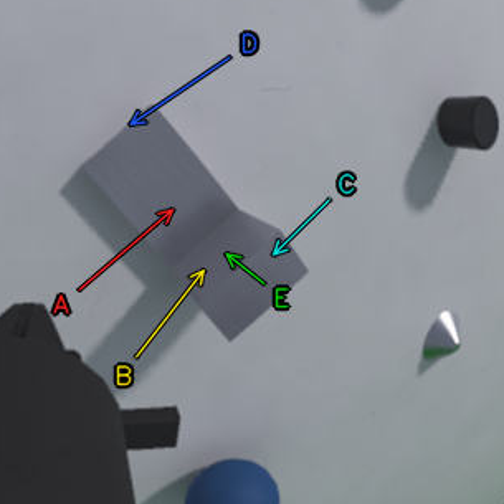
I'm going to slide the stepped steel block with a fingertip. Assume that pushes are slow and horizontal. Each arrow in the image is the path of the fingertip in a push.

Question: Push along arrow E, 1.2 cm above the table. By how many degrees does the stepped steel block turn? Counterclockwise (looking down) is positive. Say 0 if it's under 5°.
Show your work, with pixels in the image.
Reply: The push goes from [264, 283] to [227, 254].
In the image, it goes mostly left.
The center of mass is at [208, 240]. Projected to the push's height, it's at [203, 235].
The push's line passes through the center of mass.
Pushing left, through the center of mass, slides it with almost no turn.
Answer: 0
